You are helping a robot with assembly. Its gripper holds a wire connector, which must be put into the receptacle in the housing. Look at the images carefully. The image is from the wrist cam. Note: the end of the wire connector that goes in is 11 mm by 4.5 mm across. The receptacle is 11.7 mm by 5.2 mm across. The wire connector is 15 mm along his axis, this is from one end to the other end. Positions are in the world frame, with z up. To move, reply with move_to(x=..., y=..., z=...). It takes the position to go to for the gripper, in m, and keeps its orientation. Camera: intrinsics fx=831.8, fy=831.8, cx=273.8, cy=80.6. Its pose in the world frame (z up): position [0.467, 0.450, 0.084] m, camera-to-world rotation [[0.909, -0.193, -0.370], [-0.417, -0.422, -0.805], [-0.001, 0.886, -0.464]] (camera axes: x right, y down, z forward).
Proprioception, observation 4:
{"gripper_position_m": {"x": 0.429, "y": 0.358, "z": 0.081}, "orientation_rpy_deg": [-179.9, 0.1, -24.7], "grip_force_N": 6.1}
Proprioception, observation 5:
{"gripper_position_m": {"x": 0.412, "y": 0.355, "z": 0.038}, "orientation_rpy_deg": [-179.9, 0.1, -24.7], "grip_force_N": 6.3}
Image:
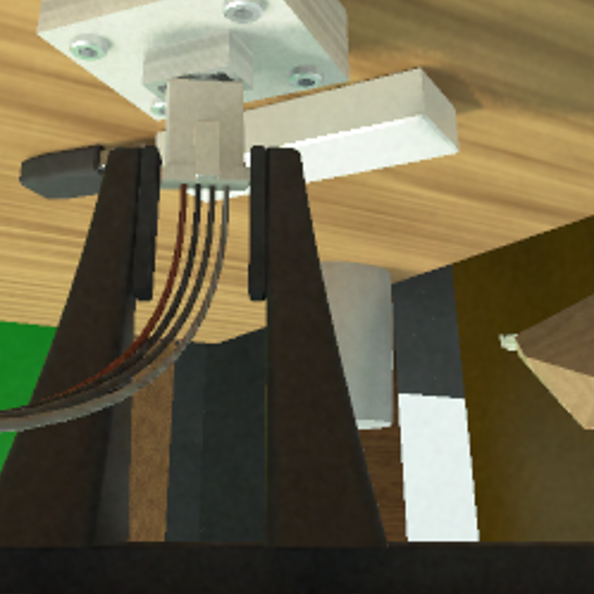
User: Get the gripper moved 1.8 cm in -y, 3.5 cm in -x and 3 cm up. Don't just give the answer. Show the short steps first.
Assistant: Now at {"x": 0.412, "y": 0.355, "z": 0.038}
Move by {"x": -0.035, "y": -0.018, "z": 0.030}
x: 0.412 - 0.035 = 0.377
y: 0.355 - 0.018 = 0.337
z: 0.038 + 0.030 = 0.068
Answer: move_to(x=0.377, y=0.337, z=0.068)

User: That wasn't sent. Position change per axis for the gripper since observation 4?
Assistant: {"x": -0.017, "y": -0.003, "z": -0.043}

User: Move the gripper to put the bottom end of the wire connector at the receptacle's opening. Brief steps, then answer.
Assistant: Now at {"x": 0.412, "y": 0.355, "z": 0.038}
Move by {"x": -0.002, "y": -0.001, "z": -0.001}
x: 0.412 - 0.002 = 0.410
y: 0.355 - 0.001 = 0.354
z: 0.038 - 0.001 = 0.037
Answer: move_to(x=0.410, y=0.354, z=0.037)
